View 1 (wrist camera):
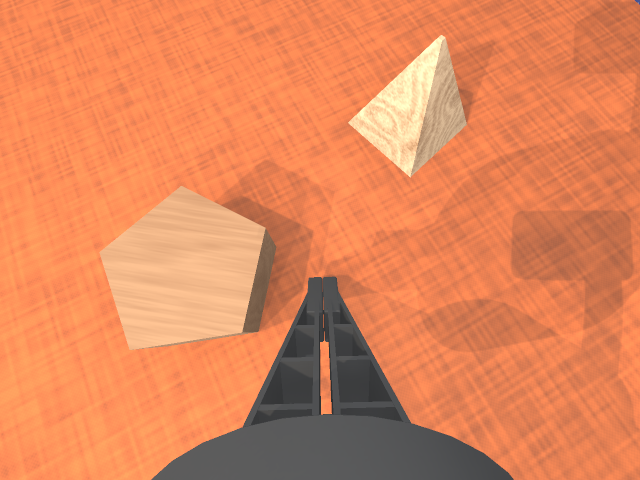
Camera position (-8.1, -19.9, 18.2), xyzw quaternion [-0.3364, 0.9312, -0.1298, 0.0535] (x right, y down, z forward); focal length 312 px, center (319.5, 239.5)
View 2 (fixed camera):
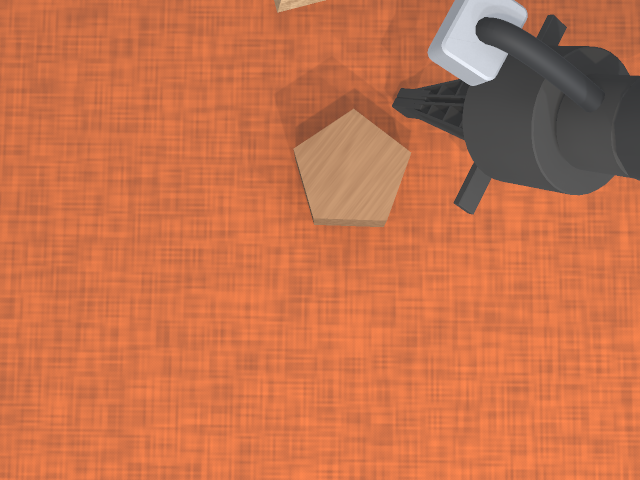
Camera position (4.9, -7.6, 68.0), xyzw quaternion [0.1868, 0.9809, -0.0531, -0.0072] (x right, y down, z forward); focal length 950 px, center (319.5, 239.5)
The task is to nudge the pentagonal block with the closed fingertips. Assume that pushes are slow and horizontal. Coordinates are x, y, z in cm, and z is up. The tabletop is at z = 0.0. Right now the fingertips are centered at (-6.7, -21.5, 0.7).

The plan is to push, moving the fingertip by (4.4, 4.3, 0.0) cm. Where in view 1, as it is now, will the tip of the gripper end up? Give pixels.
(213, 299)

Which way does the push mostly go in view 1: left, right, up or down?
left

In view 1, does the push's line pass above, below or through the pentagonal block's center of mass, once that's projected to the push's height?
Below it

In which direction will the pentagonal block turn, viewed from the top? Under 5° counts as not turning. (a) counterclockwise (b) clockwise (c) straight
b

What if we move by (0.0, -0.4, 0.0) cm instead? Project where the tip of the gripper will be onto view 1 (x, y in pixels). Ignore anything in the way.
(327, 285)
